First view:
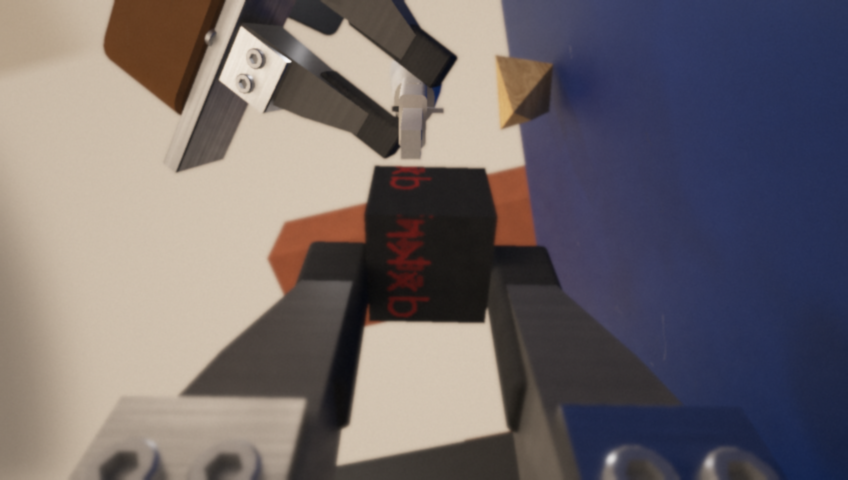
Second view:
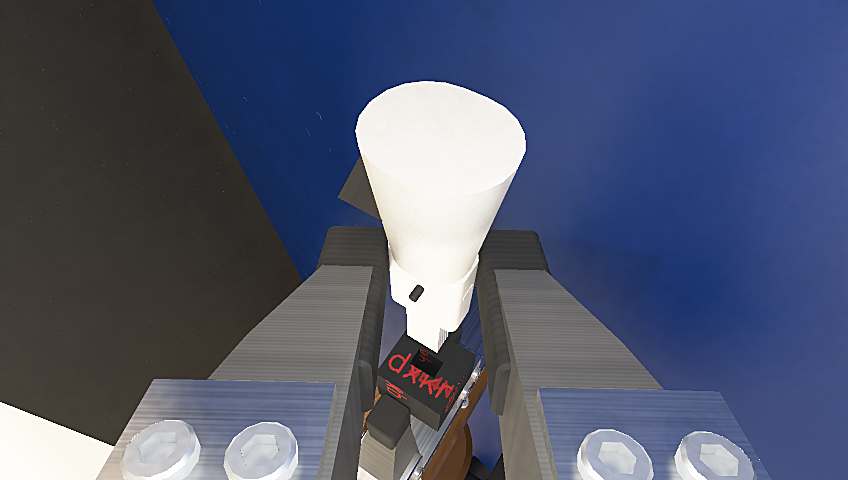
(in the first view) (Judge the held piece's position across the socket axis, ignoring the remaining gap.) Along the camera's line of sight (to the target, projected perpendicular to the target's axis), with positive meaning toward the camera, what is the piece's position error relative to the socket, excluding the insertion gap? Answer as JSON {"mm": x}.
{"mm": 2}
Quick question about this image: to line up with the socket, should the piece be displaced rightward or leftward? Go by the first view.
It should be displaced rightward.
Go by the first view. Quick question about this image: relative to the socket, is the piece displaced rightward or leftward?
It's displaced leftward.
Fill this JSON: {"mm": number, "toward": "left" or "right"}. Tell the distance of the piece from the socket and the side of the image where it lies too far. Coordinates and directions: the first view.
{"mm": 4, "toward": "left"}
